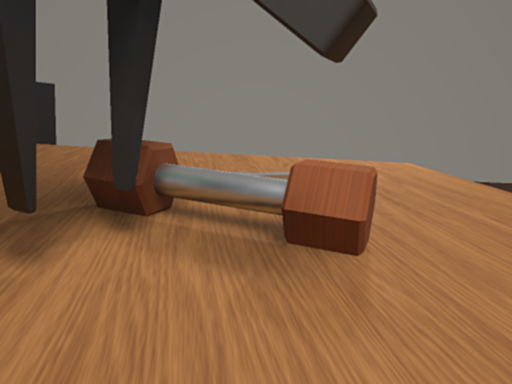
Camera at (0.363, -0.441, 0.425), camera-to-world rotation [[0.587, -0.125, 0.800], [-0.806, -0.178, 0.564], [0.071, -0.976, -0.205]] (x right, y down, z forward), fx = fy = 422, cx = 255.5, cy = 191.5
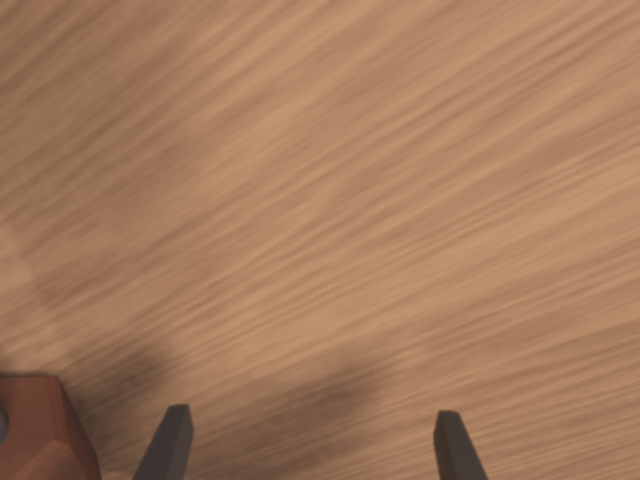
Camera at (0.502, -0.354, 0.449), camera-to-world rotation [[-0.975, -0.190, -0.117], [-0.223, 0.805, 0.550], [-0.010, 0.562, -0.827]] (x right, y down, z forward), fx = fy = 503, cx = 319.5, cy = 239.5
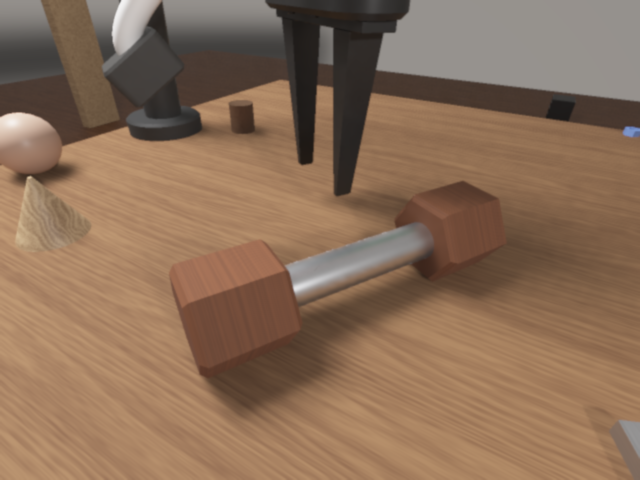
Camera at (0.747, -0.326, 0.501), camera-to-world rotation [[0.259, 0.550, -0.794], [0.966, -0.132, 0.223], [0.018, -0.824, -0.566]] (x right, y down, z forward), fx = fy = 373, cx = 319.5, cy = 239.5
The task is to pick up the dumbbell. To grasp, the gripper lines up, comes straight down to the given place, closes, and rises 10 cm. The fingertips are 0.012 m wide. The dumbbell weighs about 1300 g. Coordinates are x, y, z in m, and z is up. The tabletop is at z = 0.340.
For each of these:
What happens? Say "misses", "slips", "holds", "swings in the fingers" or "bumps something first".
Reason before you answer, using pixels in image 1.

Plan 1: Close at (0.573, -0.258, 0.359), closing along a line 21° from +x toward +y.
Open fingertips: (195, 211) and (226, 193)
Their height above the table: 0.019 m
Way in: clear.
The fingers overlap it by 0.019 m from their tips.
Width at the pads: 0.024 m
Once gripped, the pads press on it head-on.
Weight: about 1300 g
Center of mass: (224, 188), 0.004 m horizontally from the middle of where it's gripped
The pads can hold that.
Answer: holds
